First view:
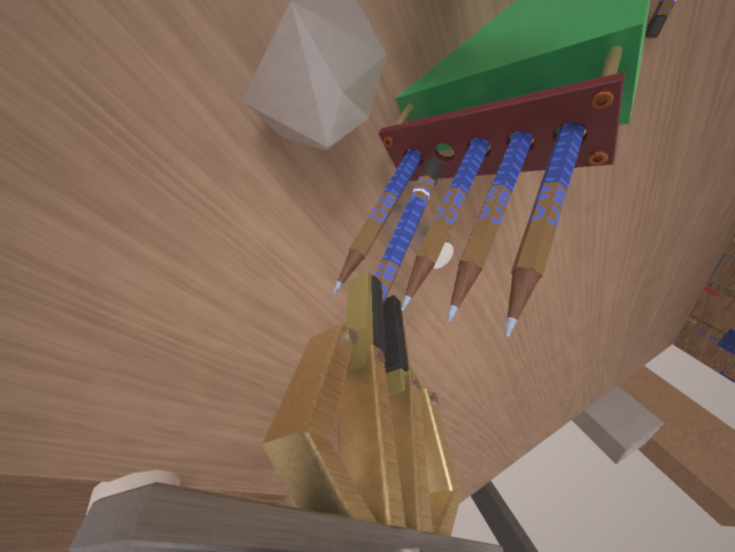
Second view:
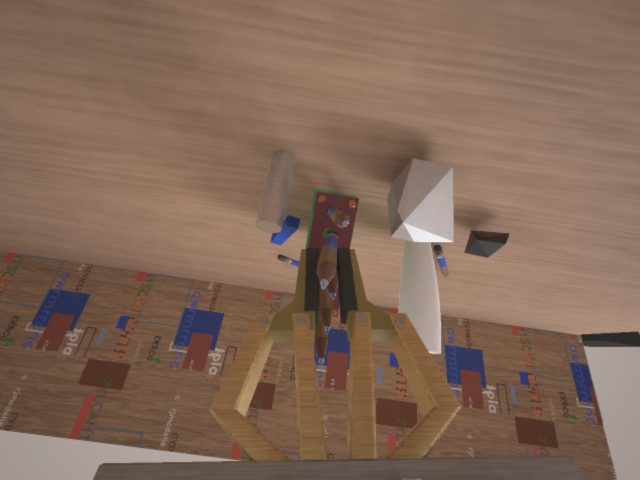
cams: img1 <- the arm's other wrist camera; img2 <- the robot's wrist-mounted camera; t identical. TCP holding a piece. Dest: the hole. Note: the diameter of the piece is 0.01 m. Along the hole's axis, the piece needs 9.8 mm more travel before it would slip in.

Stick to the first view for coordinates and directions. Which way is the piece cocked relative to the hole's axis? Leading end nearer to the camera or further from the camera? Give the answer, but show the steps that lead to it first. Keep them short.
If it were straight, the piece would be seen about 45° from end-on
It's seen about 48° from end-on
Its rear end leans 48 - 45 = 3° further from the camera, so its leading end points nearer to the camera
=> nearer

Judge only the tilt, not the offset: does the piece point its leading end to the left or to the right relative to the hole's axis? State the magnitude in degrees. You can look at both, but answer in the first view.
left, 4°

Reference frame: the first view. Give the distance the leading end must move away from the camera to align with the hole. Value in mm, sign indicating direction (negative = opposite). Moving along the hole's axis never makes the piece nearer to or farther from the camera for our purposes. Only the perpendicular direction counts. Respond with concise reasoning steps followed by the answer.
Leading end at [434, 164], hole at [443, 153]
Gap along the axis ≈ 9.8 mm
Pushed straight in, it lands at [441, 152]
Its miss has a component of 0.4 px nearer to the camera
Scale that way ≈ 1.46 px/mm
Offset = 0.4 / 1.46 = 0.3 mm
=> 0.3
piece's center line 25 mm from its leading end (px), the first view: [419, 199]
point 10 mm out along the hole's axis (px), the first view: [436, 165]
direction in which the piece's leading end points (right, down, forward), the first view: [0.40, -0.86, 0.31]
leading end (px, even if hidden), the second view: [332, 236]
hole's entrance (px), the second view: [329, 235]
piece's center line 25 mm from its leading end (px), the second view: [331, 240]
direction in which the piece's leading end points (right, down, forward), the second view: [0.07, -0.16, 0.99]
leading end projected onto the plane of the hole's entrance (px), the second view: [331, 234]
